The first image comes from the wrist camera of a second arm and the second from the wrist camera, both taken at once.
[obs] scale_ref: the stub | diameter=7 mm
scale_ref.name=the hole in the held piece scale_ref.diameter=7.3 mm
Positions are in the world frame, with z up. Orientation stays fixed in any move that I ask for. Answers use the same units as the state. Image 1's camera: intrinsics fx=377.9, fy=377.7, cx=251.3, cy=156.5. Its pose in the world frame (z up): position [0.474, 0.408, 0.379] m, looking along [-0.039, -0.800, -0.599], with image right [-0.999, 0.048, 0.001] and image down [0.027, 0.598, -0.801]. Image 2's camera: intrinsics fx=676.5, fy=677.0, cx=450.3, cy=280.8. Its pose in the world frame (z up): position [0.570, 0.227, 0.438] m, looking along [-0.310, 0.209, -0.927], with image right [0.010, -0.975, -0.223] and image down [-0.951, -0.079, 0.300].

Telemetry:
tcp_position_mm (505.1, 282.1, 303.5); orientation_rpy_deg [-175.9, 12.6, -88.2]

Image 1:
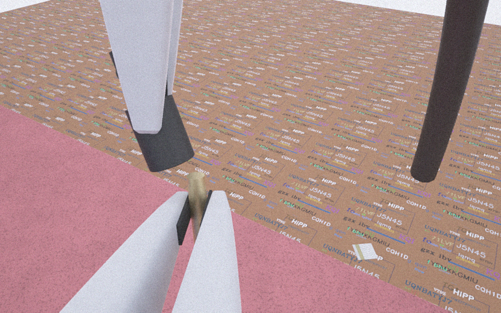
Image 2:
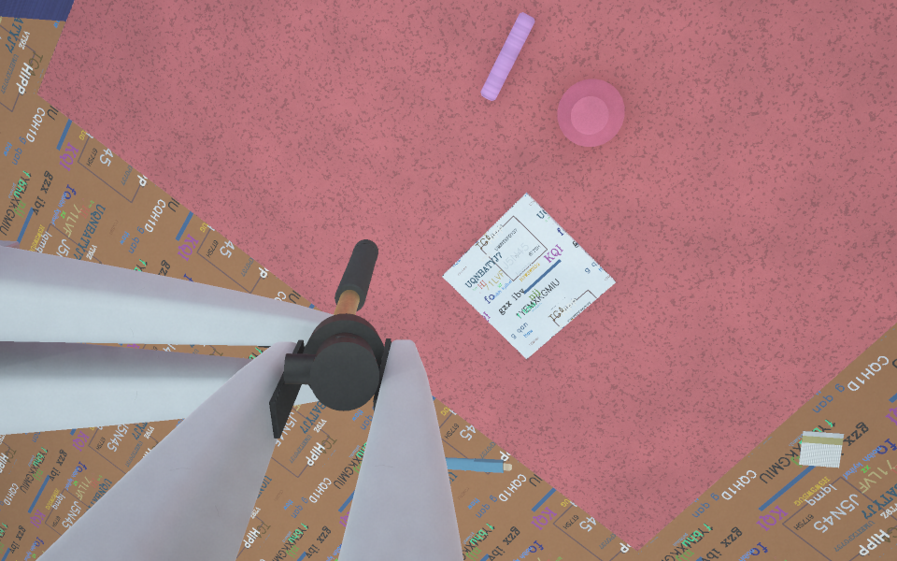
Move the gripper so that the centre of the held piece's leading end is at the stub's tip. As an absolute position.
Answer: (495.6, 289.2, 302.3)

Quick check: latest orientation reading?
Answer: [-175.9, 12.6, -88.2]
